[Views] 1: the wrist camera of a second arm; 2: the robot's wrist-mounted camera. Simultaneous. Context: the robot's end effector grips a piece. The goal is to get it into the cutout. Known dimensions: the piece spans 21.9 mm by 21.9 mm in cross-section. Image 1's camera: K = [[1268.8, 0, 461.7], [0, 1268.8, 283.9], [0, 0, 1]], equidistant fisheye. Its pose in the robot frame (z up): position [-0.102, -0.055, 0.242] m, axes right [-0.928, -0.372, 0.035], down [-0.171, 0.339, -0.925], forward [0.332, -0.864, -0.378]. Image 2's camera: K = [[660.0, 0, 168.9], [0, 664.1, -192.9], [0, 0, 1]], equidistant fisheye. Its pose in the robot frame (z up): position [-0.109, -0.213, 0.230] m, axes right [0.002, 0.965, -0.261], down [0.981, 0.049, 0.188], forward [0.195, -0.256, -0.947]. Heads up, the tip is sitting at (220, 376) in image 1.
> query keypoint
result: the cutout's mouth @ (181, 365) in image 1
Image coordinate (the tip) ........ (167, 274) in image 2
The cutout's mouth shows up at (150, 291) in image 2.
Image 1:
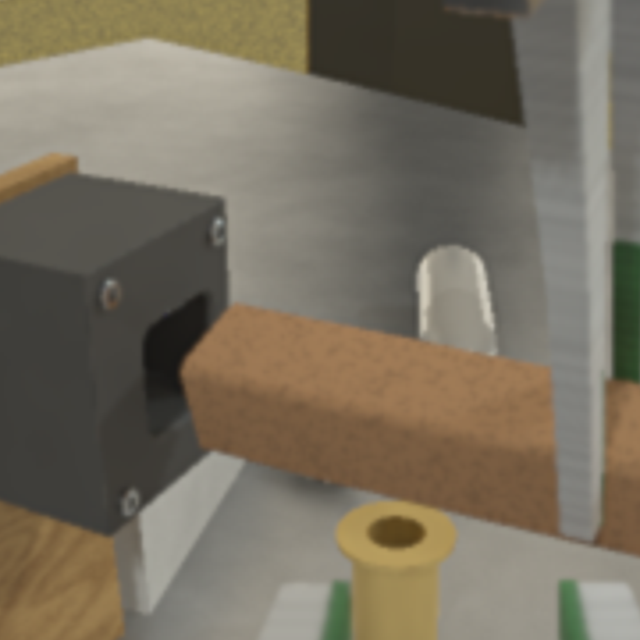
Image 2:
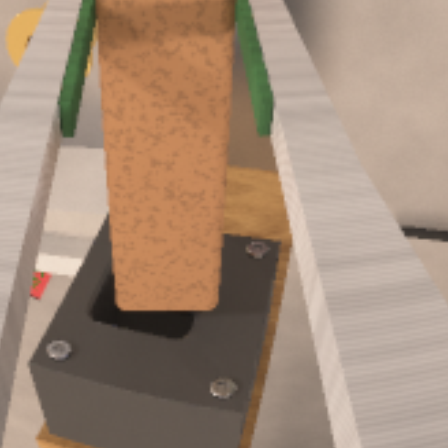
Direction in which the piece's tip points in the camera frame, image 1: [-0.93, -0.17, 0.33]
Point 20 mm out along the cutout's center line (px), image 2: (148, 241)
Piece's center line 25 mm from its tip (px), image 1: (335, 403)
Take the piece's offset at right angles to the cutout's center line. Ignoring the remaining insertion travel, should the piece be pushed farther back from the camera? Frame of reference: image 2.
Yes.
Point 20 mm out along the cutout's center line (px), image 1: (267, 386)
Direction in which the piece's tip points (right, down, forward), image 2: [0.00, 0.98, 0.19]
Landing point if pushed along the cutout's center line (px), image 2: (167, 303)
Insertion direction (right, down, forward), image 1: [-0.93, -0.17, 0.33]
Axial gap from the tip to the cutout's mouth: 12.3 mm
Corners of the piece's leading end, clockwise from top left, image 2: (120, 240), (212, 239), (218, 309), (115, 310)
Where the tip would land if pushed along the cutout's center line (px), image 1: (167, 363)
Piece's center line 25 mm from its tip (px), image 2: (166, 201)
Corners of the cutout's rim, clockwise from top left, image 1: (143, 333), (211, 289), (216, 394), (152, 444)
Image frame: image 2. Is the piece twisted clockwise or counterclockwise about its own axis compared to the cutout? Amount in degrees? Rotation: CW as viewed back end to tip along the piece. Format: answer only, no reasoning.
16 degrees counterclockwise
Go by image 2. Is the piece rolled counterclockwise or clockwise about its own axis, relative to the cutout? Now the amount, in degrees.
16 degrees counterclockwise
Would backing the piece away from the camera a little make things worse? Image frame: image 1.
No
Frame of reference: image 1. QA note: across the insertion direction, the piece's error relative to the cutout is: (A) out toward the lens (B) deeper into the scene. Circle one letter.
A
